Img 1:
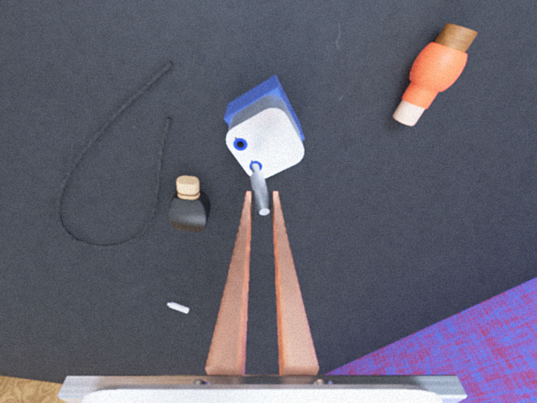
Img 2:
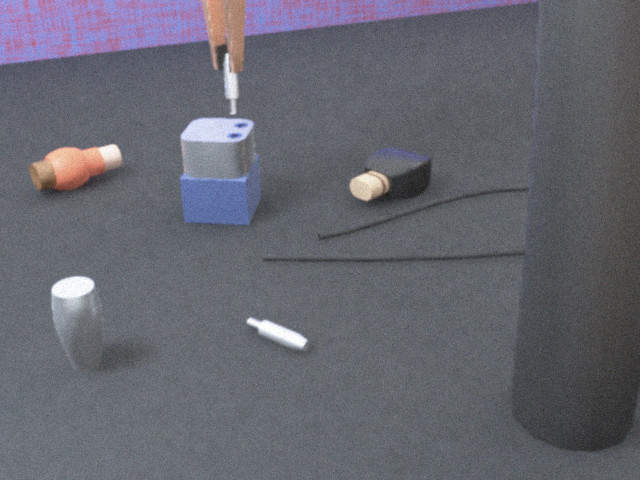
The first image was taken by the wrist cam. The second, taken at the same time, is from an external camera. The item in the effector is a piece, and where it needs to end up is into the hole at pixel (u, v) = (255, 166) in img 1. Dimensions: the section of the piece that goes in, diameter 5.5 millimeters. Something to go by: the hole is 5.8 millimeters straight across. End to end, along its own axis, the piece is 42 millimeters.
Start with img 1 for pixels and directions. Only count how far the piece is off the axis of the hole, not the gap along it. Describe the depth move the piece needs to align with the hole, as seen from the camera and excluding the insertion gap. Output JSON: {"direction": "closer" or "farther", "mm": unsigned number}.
{"direction": "farther", "mm": 8}
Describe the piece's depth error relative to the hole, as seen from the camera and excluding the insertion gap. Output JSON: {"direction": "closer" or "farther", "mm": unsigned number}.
{"direction": "closer", "mm": 8}
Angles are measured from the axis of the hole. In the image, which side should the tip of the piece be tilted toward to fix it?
Right
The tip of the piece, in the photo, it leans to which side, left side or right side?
left
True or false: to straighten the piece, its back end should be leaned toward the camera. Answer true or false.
true
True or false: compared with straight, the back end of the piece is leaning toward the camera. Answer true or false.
false
